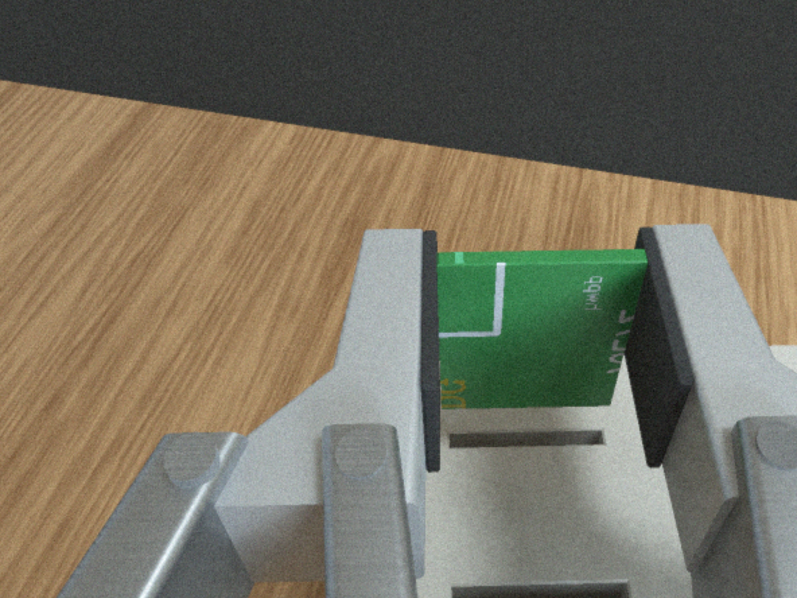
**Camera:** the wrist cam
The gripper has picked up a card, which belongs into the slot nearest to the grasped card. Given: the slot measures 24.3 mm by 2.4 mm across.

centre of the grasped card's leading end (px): [525, 401]
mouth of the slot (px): [526, 438]
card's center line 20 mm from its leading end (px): [534, 318]
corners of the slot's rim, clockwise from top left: [449, 432], [601, 429], [604, 443], [449, 447]
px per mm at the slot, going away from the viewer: 5.9
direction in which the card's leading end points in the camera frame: [0.00, 0.72, 0.69]
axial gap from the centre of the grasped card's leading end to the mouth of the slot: 14.7 mm
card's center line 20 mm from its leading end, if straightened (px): [533, 319]
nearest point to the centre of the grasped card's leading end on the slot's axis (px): [531, 389]
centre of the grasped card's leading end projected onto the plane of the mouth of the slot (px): [520, 450]

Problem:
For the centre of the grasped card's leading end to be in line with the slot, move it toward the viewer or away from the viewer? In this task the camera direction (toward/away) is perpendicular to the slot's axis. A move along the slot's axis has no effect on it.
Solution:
away

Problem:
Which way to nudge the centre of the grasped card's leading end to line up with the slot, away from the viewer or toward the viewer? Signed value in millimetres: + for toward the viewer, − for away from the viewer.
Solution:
-2.1

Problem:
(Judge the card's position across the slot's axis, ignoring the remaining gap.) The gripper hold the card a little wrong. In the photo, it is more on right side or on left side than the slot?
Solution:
Left side

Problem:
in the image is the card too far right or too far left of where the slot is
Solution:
too far left
